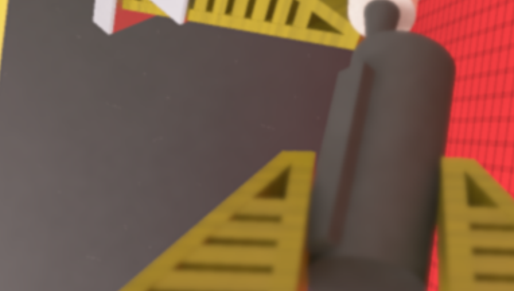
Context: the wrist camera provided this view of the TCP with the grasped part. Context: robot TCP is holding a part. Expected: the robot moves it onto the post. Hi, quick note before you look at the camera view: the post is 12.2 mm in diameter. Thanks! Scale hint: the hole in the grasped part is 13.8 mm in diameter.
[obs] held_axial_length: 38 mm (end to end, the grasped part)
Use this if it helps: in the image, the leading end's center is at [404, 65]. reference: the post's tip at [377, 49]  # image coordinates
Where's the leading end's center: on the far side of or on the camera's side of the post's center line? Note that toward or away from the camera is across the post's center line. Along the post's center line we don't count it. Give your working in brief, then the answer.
Leading end at [404, 65], post at [377, 49]
Gap along the axis ≈ 2.2 mm
Pushed straight on, it lands at [404, 56]
Its miss has a component of 4.1 px away from the camera
Scale that way ≈ 5.1 px/mm
Offset = 4.1 / 5.1 = 0.8 mm
Final answer: far side

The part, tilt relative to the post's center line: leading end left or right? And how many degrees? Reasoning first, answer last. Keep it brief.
Leading end at [404, 65]
30 mm back along its center line: [374, 234]
If it were straight, that would be at [393, 211]
The difference has a component of 16.3 px left
At about 7.54 px/mm, that's 16.3 / 7.54 = 2.2 mm
Its rear end leans asin(2.2 / 30) = 4° that way, so its leading end points right
Final answer: right, 4°

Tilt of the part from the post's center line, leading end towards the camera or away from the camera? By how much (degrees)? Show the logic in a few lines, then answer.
Leading end at [404, 65]
30 mm back along its center line: [374, 234]
If it were straight, that would be at [393, 211]
The difference has a component of 28.1 px away from the camera
At about 4.9 px/mm, that's 28.1 / 4.9 = 5.7 mm
Its rear end leans asin(5.7 / 30) = 11° that way, so its leading end points towards the camera
Final answer: towards, 11°
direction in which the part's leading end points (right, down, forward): [0.14, -0.83, 0.54]
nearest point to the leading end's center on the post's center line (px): [376, 58]
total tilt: 12°
